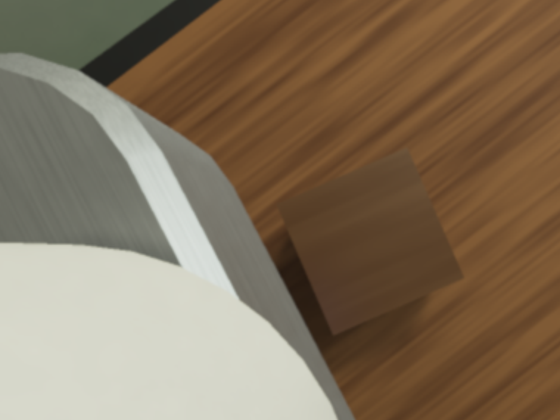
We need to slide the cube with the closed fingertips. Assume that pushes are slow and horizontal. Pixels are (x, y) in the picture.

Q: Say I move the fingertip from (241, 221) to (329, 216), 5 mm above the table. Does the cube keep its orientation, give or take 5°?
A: No
